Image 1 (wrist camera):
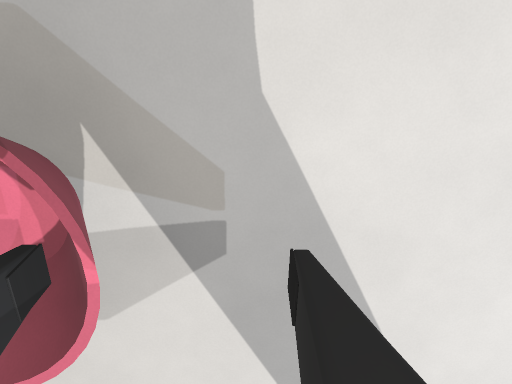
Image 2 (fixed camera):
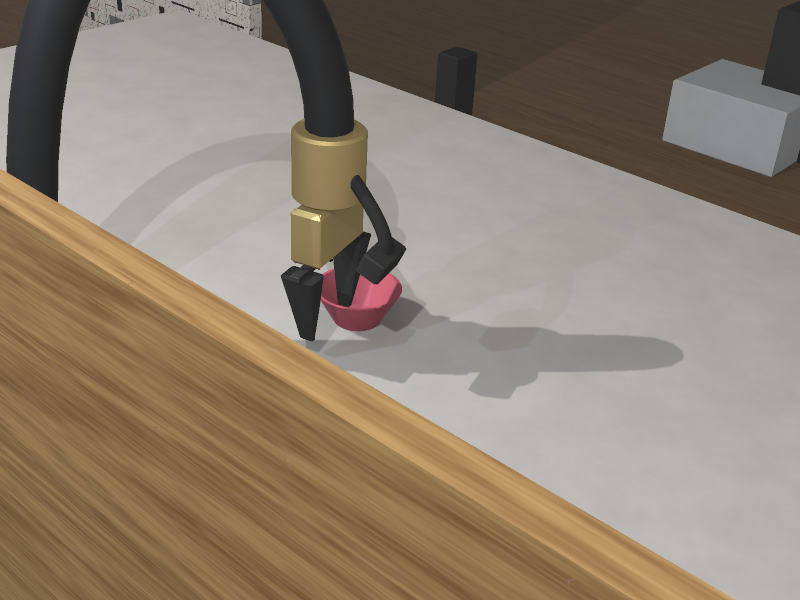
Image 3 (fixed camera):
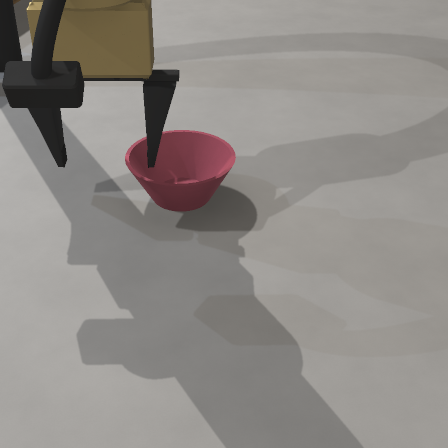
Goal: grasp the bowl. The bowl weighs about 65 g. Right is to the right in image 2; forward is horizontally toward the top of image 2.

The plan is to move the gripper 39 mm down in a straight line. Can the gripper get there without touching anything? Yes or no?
No
